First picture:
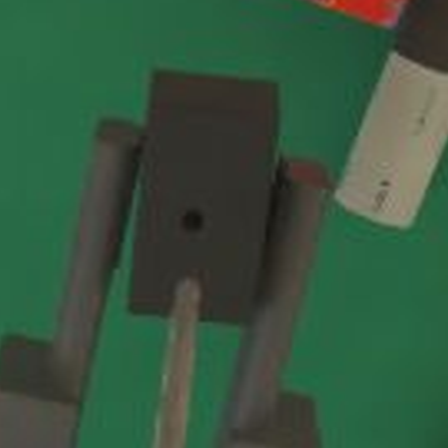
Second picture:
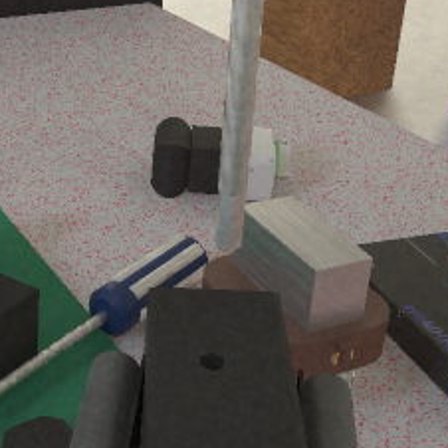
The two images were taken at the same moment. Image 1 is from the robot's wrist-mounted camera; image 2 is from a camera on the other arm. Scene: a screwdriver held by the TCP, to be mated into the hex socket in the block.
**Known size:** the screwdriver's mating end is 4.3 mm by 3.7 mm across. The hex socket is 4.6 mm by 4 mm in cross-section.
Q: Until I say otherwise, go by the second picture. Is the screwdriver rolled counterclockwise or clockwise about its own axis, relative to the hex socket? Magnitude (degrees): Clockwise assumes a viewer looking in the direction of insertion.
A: Can't tell exactly from this view: somewhere between 5° clockwise and 23° counterclockwise. I'd look again from closer, or from another side.

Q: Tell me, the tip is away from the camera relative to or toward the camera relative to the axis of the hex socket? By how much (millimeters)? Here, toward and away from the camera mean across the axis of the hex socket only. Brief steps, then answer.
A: The second picture: tip at (228, 244), hex socket at (212, 361)
The first picture: tip at (188, 289), hex socket at (192, 220)
Let g be the gap along the axis, d the offset away from the second picture's camera, and s the offset to the right in the second picture
s ≈ 0.5 mm
In the second picture it looks 17.4 mm out along the axis: 0.78 g + 0.63 d = 17.4
In the first picture it looks 11.9 mm out along the axis: 0.35 g - 0.92 d + 0.17 s = 11.9
Solving: g = 25.0 mm, d = -3.3 mm
Final answer: toward, 3.3 mm

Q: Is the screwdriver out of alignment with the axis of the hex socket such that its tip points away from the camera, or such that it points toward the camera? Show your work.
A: If it were straight, the screwdriver would be seen about 58° from end-on
It's seen about 56° from end-on
Its back end leans 58 - 56 = 2° toward the camera, so its tip points away from the camera
Final answer: away

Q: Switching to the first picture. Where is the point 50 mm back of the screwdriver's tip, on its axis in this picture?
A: (171, 427)

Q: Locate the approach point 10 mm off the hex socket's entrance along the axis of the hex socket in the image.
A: (191, 240)

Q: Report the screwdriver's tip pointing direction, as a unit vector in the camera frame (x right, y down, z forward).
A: [0.11, -0.41, 0.90]

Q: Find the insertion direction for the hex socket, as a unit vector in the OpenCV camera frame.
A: [0.08, -0.39, 0.92]

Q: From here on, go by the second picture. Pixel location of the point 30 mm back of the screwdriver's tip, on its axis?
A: (242, 64)

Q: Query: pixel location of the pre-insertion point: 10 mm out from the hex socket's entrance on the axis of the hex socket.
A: (217, 312)

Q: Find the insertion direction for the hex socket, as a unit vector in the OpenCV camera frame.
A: [-0.09, 0.91, 0.41]

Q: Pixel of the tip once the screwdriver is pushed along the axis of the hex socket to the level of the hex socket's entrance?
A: (213, 375)

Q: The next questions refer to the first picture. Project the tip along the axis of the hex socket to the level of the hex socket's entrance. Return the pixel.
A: (191, 237)
